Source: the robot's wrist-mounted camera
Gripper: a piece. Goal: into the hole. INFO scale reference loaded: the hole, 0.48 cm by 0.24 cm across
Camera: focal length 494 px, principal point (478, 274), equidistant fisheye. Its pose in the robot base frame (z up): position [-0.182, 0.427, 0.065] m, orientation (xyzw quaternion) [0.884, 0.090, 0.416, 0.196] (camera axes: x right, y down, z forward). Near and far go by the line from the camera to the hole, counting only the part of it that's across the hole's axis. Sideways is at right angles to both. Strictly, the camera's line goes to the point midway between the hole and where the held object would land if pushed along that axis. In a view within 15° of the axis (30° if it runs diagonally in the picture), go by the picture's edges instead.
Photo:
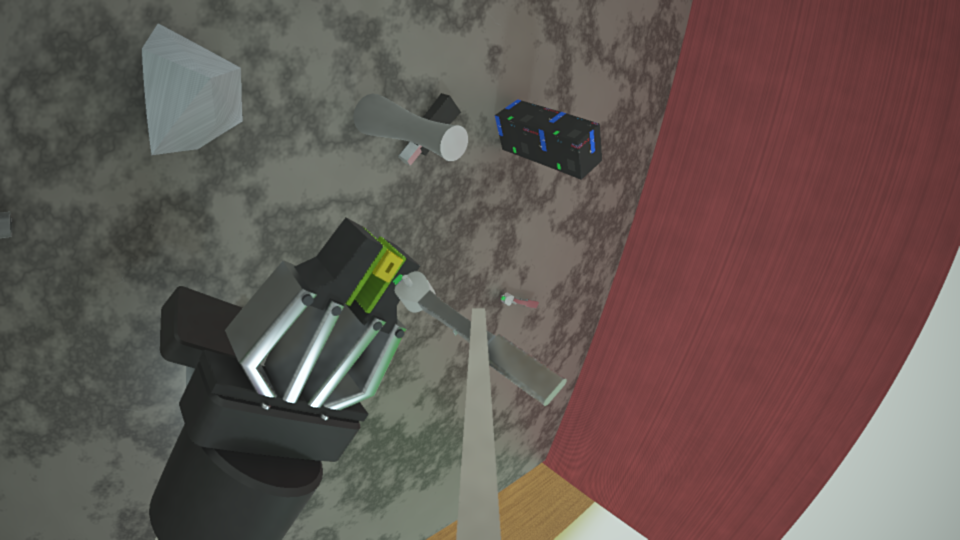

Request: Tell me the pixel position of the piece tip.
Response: (397, 278)
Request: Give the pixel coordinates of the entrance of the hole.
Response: (389, 267)
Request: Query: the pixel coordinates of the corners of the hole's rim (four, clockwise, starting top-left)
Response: (391, 261), (394, 264), (388, 273), (384, 271)
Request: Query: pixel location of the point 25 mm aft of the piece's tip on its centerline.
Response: (435, 306)
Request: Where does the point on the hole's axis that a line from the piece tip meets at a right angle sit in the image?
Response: (402, 276)
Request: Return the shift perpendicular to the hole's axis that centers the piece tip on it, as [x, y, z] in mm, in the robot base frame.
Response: [2.1, 0.9, 0.1]
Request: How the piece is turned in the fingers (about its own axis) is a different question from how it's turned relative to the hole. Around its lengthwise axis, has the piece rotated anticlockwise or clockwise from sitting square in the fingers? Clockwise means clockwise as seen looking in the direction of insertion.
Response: Anticlockwise
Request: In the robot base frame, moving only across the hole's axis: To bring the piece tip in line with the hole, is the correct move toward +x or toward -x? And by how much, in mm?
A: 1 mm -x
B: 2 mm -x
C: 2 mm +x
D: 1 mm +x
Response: C
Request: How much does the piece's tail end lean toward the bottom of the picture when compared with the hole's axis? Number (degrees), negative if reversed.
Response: 0
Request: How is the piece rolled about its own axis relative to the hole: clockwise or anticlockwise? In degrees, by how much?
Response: Hard to tell from this view: somewhere between 36° clockwise and 5° clockwise. I'd look again from closer, or from another side.
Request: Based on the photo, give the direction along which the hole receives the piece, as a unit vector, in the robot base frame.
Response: [0.06, -0.02, -1.00]
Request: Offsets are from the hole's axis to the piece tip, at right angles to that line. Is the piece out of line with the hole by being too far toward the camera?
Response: Yes
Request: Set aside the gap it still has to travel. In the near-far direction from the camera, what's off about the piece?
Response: It's too near the camera.
